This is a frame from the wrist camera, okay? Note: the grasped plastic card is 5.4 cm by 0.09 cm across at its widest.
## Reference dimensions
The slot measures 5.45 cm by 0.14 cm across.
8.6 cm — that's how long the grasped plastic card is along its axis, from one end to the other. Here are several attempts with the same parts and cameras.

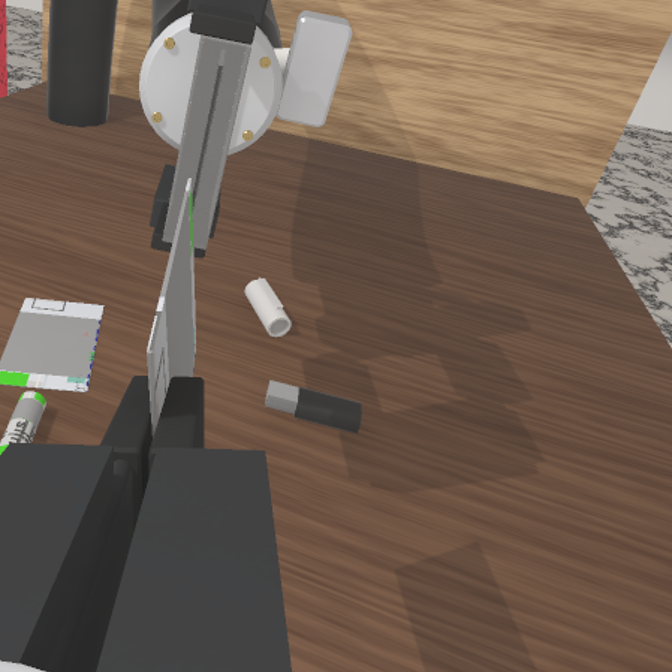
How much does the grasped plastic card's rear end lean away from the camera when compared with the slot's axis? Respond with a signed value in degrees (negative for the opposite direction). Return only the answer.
-3
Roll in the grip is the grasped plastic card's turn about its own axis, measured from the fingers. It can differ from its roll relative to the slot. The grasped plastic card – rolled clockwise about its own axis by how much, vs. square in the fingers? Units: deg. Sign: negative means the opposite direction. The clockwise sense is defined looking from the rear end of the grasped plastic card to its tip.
0
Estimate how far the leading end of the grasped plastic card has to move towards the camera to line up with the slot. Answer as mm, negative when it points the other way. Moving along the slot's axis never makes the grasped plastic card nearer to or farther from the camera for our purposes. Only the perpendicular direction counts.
+25.3
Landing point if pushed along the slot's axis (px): (198, 224)

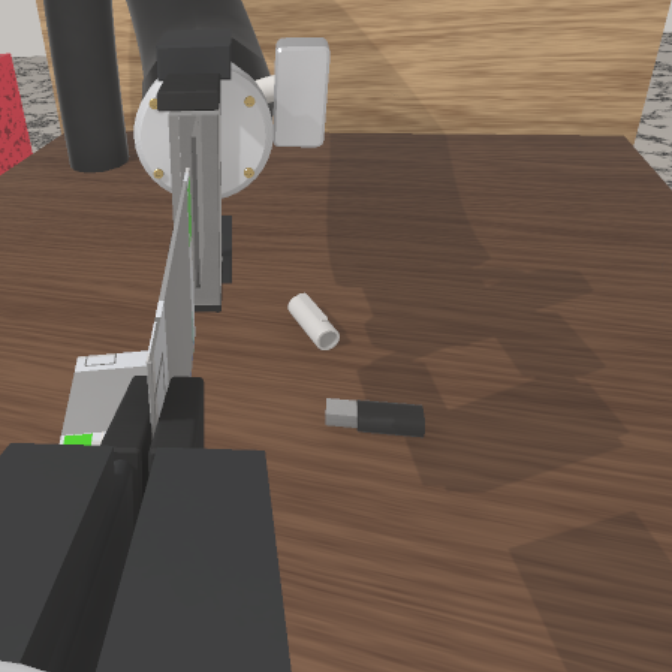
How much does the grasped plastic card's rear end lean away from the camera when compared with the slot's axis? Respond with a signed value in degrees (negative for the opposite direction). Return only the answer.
0
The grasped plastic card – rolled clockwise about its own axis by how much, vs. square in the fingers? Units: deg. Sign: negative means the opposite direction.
0
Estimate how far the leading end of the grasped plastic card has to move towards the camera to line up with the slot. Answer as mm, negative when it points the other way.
0.0
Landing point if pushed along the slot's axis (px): (196, 217)

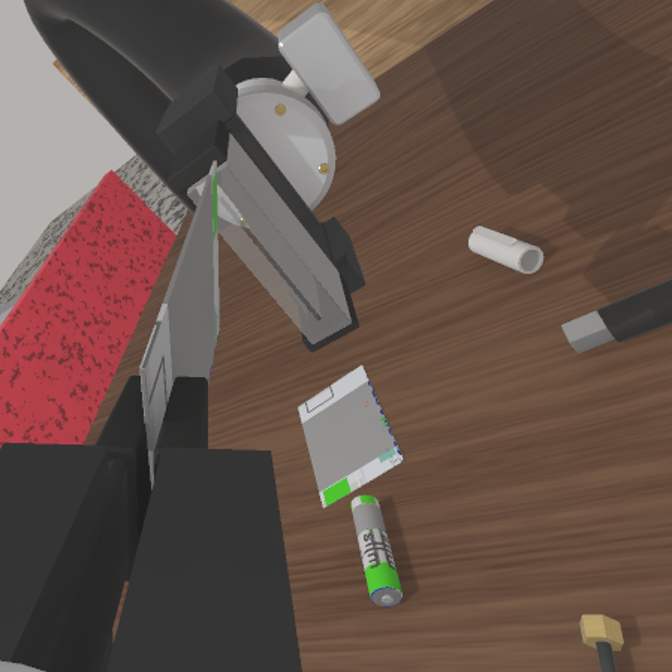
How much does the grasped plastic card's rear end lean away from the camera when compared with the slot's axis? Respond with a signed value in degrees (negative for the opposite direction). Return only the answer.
+1
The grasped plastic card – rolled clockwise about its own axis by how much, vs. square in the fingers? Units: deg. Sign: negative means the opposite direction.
0
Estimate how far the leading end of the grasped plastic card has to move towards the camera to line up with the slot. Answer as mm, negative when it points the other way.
-13.0
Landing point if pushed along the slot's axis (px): (219, 223)
